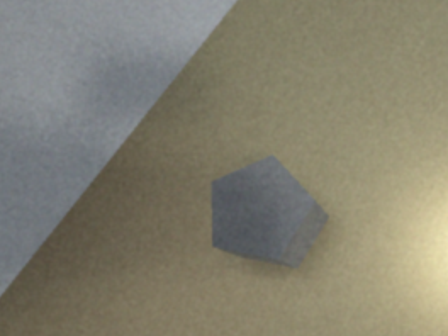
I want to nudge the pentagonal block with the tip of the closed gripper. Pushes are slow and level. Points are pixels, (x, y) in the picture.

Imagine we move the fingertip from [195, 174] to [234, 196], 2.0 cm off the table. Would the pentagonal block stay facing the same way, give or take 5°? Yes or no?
Yes
